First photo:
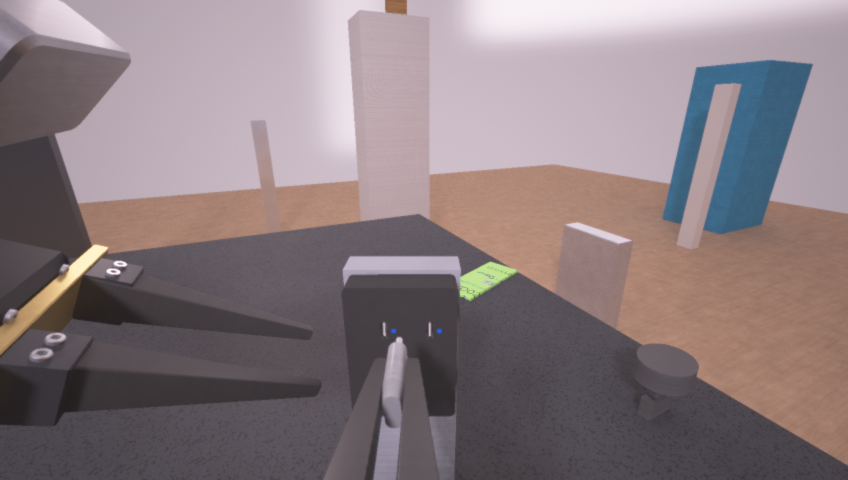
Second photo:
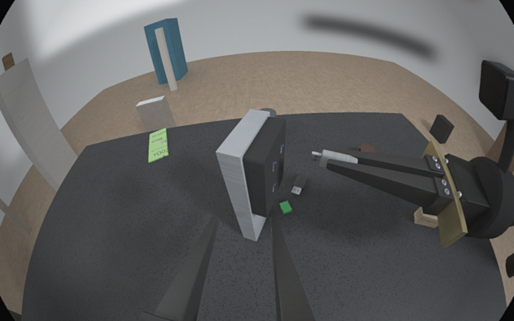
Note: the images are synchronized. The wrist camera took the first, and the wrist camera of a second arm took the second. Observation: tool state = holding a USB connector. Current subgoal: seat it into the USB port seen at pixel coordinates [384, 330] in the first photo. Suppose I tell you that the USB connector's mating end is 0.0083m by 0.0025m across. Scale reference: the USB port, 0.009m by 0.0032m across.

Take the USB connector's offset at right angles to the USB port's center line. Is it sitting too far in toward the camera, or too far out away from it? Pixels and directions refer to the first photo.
Too far in toward the camera

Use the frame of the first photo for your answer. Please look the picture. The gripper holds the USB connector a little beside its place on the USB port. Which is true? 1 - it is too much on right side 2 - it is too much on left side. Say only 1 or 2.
1

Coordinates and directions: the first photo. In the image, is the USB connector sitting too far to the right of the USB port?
Yes

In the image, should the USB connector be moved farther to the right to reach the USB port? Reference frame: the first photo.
No
